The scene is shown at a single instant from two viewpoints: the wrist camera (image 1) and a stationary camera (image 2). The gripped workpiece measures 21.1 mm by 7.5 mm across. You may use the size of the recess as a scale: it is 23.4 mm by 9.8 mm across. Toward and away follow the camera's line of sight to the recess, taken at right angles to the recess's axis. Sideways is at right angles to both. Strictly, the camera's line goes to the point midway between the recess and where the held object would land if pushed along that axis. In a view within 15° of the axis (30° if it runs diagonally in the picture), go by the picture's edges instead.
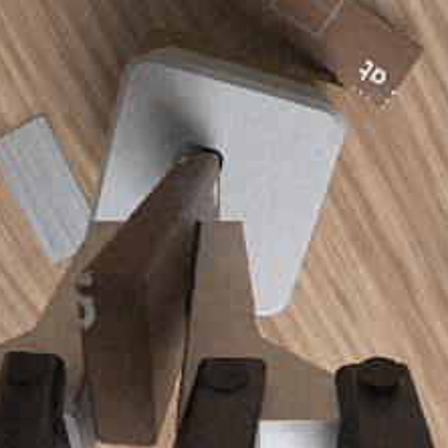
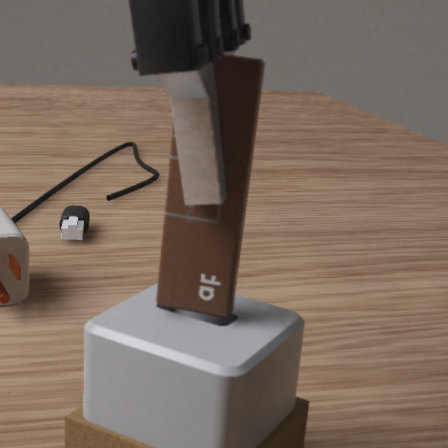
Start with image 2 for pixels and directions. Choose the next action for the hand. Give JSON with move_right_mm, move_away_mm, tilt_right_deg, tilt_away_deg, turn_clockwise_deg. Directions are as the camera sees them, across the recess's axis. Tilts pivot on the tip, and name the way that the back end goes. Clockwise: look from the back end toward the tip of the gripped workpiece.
{"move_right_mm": 0.8, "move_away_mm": 3.0, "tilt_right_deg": -2, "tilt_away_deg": -2, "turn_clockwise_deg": 16}
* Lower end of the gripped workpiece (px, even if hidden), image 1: [201, 203]
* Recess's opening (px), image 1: [187, 199]
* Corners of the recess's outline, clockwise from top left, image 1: [179, 139], [226, 152], [196, 256], [151, 243]
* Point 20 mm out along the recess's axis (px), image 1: [174, 230]
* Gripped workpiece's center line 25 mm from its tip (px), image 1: [181, 241]
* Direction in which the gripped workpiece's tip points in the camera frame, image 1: [0.07, -0.26, 0.96]
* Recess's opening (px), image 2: [197, 311]
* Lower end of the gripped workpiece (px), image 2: [194, 308]
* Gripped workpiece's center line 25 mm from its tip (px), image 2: [204, 222]
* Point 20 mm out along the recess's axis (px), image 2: [201, 244]
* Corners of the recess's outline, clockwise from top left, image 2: [152, 306], [171, 295], [241, 316], [225, 328]
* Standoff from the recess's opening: 2.2 mm
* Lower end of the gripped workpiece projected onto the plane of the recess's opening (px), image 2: [193, 315]
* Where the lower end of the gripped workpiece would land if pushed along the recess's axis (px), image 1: [202, 200]
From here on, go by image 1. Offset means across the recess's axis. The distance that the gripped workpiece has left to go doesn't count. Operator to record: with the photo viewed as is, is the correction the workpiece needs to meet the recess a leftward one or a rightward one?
Leftward
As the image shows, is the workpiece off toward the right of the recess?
Yes
